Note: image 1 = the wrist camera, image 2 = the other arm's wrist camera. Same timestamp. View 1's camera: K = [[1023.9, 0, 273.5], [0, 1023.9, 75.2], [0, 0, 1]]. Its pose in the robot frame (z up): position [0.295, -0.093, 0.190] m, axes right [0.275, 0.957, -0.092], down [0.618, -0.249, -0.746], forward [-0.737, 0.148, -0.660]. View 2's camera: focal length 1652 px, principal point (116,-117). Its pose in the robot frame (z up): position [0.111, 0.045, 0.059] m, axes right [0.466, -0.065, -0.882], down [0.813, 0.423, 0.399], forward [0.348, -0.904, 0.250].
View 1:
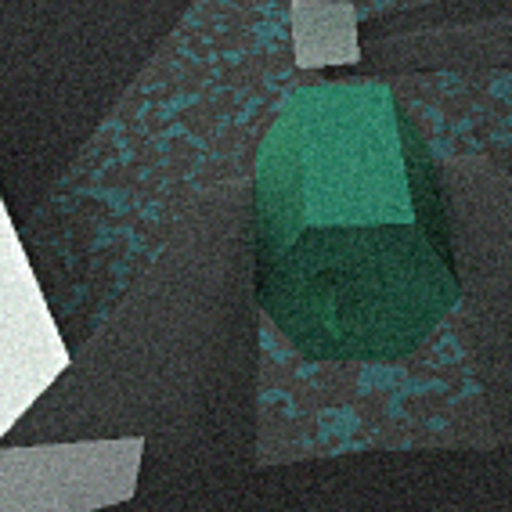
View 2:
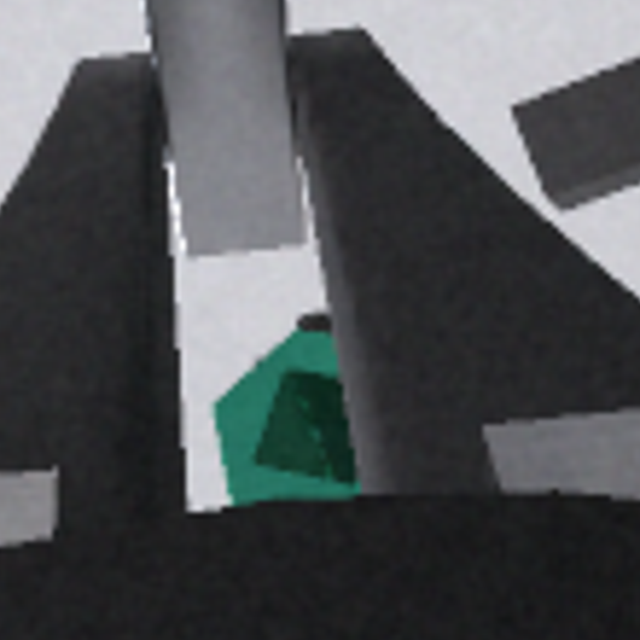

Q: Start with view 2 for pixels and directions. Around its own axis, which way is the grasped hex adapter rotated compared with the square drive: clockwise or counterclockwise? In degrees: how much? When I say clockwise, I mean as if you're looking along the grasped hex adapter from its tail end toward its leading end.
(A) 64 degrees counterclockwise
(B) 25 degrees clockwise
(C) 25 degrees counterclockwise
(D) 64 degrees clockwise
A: C
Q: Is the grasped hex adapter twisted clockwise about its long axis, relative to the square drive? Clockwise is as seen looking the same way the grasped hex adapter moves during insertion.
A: no
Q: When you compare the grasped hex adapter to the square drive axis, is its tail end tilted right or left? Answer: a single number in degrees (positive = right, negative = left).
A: 11
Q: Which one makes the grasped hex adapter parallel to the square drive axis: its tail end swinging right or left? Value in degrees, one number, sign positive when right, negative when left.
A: -11
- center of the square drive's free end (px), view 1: (324,35)
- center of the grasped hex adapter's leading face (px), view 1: (342,147)
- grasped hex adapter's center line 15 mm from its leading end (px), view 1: (350,225)
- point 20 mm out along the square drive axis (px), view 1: (328,84)
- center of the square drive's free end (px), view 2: (239,203)
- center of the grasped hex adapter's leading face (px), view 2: (320,424)
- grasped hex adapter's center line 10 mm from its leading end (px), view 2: (345,483)
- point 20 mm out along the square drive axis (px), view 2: (257,356)
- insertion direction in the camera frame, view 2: [-0.13, -0.77, -0.62]
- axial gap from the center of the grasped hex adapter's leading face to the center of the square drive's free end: 29.7 mm
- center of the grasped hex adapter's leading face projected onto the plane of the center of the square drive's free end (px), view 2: (301,205)
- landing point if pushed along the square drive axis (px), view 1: (333,64)
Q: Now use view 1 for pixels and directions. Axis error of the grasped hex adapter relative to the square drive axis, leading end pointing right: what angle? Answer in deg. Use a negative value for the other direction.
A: 0
